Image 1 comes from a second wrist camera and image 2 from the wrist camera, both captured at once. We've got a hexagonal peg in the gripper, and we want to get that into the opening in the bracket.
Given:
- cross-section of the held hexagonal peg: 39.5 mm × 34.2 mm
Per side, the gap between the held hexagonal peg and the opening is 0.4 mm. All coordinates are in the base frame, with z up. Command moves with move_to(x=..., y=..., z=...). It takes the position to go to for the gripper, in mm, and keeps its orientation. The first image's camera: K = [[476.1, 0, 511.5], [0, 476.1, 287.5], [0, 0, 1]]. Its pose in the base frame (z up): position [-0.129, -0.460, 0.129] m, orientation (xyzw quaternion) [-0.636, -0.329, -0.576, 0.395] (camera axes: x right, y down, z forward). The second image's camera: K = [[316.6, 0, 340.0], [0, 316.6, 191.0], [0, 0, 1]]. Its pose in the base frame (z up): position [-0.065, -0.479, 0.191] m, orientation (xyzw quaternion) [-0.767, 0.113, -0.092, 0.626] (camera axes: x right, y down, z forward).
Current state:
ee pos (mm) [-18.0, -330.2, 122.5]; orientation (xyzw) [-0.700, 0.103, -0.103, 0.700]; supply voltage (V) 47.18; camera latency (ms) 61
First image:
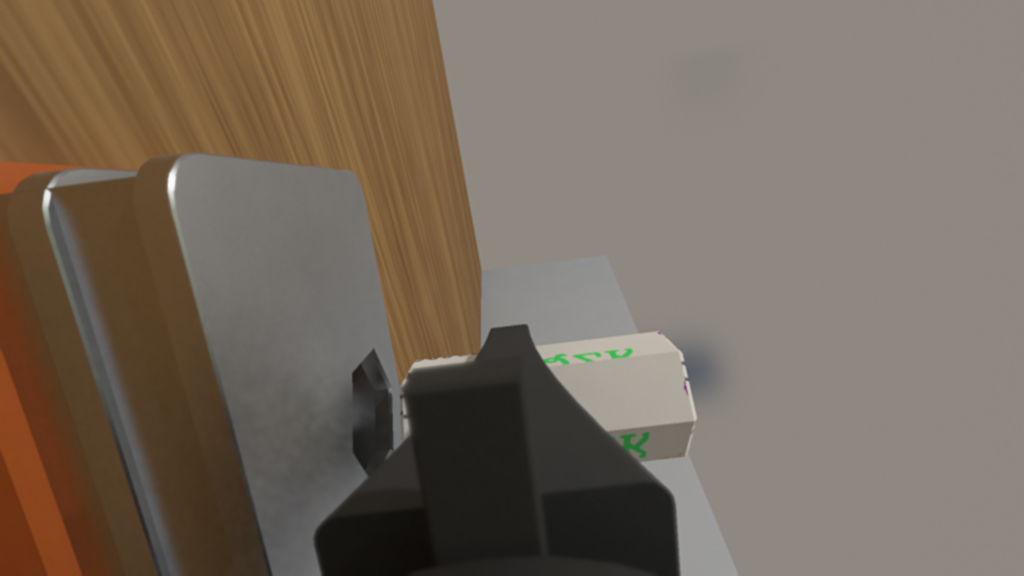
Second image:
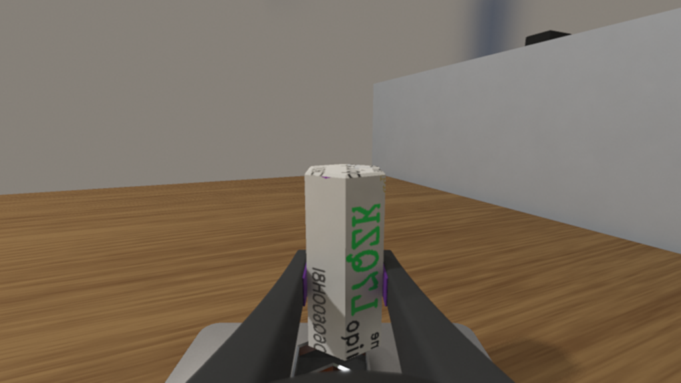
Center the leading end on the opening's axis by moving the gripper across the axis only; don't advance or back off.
move_to(x=-25.5, y=-333.5, z=122.5)

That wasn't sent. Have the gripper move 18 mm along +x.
move_to(x=0.0, y=-330.2, z=122.5)
